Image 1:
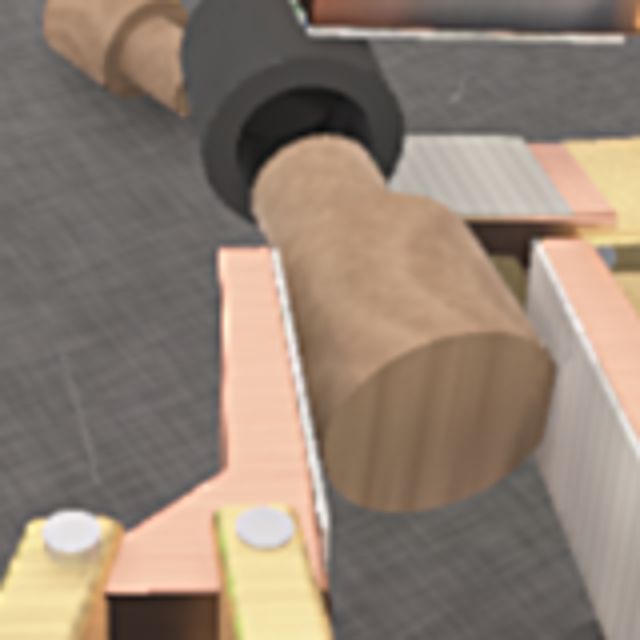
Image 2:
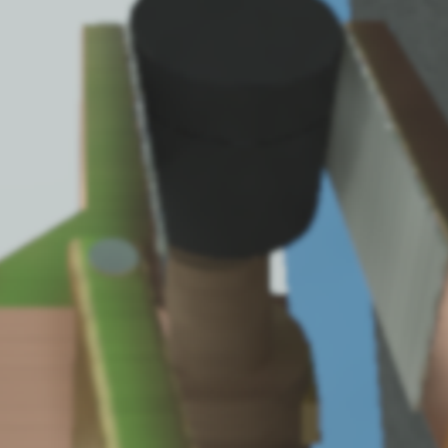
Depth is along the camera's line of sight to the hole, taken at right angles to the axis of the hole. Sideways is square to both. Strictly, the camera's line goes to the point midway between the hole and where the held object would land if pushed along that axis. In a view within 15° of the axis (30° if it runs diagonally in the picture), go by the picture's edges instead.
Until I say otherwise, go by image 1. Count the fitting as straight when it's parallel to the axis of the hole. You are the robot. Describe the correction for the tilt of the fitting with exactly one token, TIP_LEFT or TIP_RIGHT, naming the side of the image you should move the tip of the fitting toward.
TIP_RIGHT
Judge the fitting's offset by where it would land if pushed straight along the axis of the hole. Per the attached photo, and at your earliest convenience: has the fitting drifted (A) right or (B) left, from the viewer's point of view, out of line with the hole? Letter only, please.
B
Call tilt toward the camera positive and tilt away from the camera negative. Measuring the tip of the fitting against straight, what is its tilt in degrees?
+9°
